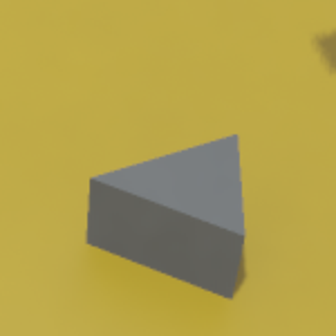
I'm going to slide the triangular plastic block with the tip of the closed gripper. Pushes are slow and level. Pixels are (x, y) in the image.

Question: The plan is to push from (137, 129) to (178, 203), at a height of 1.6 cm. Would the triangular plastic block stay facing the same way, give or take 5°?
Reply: Yes
